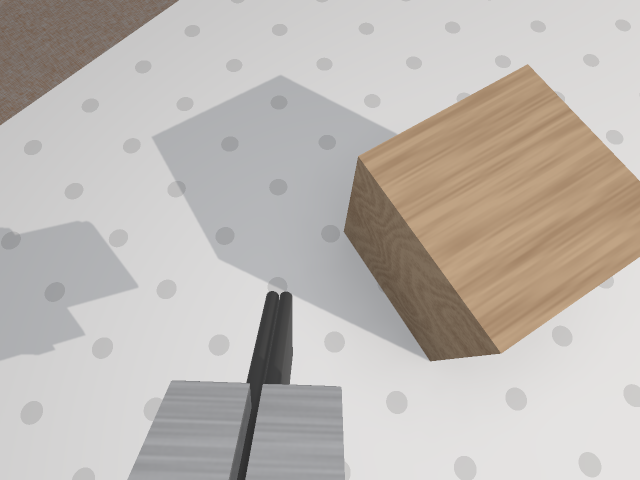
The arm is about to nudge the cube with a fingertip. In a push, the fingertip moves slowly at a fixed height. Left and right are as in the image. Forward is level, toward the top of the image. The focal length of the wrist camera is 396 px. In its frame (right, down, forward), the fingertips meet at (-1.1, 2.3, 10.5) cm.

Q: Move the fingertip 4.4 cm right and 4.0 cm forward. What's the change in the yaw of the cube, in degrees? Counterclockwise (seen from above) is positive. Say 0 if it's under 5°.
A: -20

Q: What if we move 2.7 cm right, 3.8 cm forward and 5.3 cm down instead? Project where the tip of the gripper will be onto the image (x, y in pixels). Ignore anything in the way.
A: (357, 250)

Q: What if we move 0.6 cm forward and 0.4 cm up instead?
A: (279, 303)

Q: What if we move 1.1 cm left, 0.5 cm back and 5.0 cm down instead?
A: (263, 356)

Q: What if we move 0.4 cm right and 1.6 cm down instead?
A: (296, 333)

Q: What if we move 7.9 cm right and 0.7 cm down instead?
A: (562, 330)

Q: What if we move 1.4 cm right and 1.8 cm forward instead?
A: (333, 260)

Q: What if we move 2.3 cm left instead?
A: (193, 327)

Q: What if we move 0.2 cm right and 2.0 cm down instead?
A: (291, 334)
